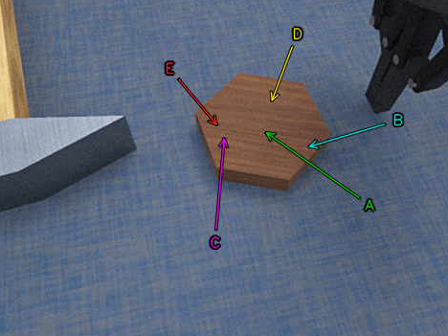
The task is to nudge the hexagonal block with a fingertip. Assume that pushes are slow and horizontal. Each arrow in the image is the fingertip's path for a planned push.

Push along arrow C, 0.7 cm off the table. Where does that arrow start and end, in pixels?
From (216, 229) to (224, 138)

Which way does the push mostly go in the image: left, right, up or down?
up

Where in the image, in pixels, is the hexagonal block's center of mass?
(261, 129)

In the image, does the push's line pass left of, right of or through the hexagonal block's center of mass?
Left of it

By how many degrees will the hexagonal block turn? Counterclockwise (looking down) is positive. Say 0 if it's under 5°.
-26
